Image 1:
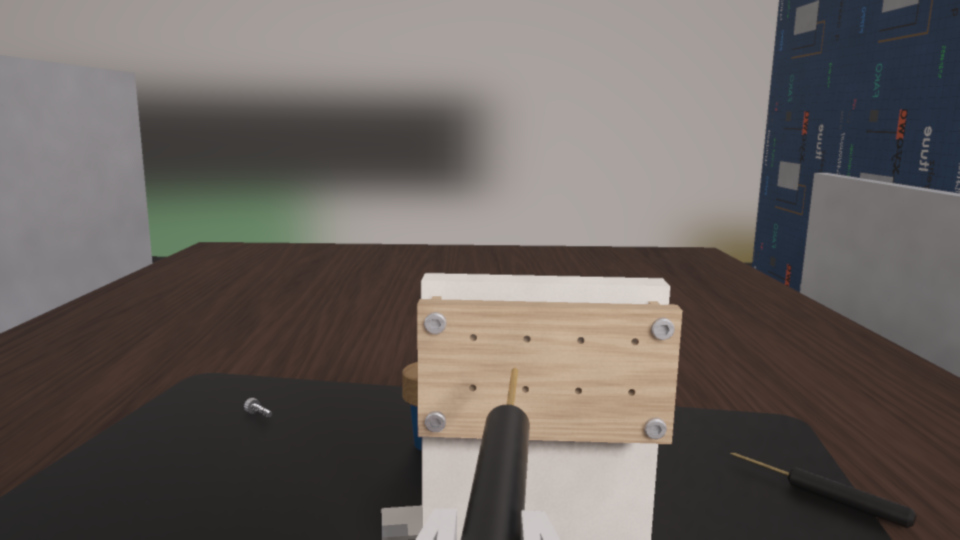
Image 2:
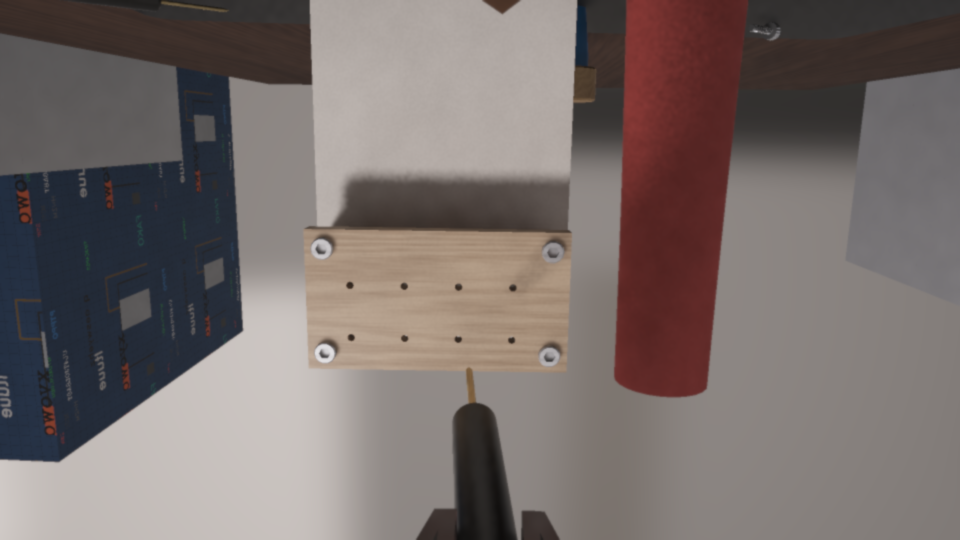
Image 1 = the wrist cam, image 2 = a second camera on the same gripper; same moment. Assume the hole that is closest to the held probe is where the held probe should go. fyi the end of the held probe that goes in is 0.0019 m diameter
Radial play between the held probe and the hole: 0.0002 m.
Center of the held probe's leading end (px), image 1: [515, 367]
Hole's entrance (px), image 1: [526, 339]
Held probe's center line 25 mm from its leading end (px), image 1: [510, 405]
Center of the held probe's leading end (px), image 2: [468, 367]
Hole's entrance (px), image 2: [458, 339]
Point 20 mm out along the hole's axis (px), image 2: [455, 361]
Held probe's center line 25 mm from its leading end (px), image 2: [472, 404]
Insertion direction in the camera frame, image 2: [0.01, -0.20, 0.98]
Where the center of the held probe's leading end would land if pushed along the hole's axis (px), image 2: [470, 339]
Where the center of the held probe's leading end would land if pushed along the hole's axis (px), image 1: [514, 338]
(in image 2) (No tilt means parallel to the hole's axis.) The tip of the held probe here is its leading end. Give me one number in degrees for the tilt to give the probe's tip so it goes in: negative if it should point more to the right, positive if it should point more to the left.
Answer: -3°
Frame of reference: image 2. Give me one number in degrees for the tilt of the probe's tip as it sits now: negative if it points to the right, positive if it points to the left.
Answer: +3°
